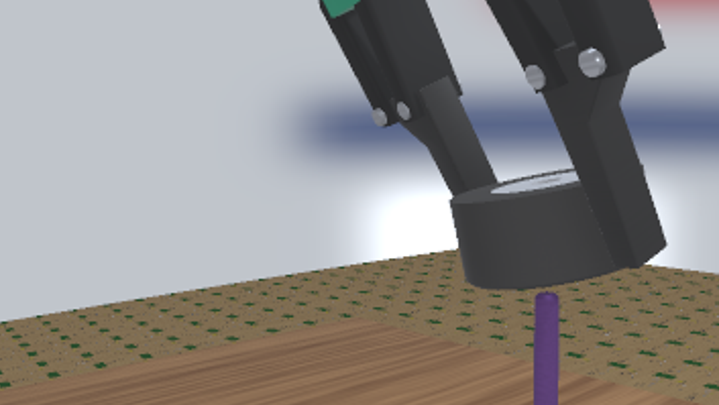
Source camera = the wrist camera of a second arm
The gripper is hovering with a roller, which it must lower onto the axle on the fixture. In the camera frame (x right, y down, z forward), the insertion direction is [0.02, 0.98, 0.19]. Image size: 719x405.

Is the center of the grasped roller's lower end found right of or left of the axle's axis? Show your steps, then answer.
Lower end at [560, 262], axle at [546, 293]
Gap along the axis ≈ 6.4 mm
Pushed straight on, it lands at [560, 291]
Its miss has a component of 13.8 px right
Scale that way ≈ 4.5 px/mm
Offset = 13.8 / 4.5 = 3.1 mm
Answer: right
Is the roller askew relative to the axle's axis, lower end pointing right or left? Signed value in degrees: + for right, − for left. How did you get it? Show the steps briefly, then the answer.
Lower end at [560, 262]
10 mm back along its center line: [552, 218]
If it were straight, that would be at [560, 217]
The difference has a component of 8.1 px left
At about 4.55 px/mm, that's 8.1 / 4.55 = 1.8 mm
Its top leans asin(1.8 / 10) = 10° that way, so its lower end points right
Answer: 10
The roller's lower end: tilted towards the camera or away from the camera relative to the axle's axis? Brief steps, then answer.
If it were straight, the roller would be seen about 81° from end-on
It's seen about 78° from end-on
Its top leans 81 - 78 = 3° towards the camera, so its lower end points away from the camera
Answer: away
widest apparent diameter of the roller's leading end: 192 px
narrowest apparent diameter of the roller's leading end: 40 px
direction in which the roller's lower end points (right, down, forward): [0.20, 0.96, 0.21]
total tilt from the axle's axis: 11 degrees
